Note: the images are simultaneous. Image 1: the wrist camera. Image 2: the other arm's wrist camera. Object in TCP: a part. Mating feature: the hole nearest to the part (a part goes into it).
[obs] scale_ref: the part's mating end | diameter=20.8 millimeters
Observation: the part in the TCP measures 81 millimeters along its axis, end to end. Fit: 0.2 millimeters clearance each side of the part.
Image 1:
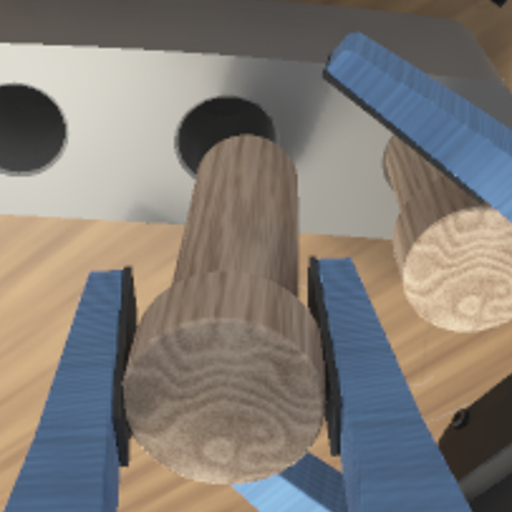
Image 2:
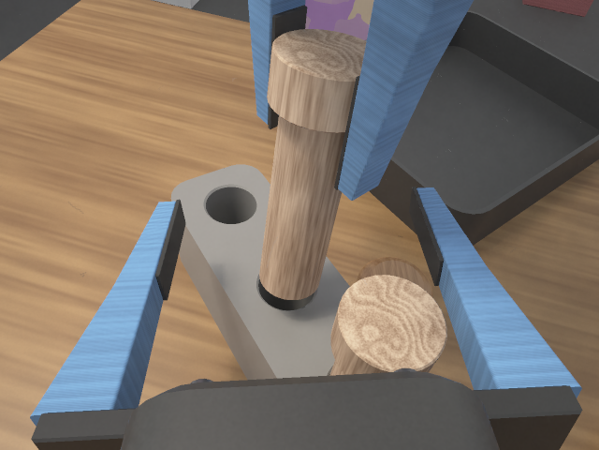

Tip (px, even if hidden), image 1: [247, 179]
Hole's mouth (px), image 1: [227, 143]
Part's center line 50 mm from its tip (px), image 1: [234, 296]
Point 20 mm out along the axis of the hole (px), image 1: [228, 188]
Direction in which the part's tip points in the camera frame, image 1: [0.06, -0.51, 0.86]
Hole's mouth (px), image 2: [287, 284]
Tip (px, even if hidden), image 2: [289, 280]
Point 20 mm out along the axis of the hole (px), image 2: [291, 251]
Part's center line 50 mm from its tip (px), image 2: [311, 160]
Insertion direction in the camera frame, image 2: [-0.09, 0.65, 0.75]
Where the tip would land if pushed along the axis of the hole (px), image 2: [286, 296]
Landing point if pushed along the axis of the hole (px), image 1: [246, 156]
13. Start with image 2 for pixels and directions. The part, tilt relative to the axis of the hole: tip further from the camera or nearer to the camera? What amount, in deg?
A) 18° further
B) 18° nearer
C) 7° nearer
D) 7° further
C
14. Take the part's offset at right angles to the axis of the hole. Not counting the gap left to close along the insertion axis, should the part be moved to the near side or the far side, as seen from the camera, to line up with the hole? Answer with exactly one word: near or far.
far
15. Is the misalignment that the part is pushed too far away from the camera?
No
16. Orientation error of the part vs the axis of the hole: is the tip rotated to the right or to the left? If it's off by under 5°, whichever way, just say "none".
none
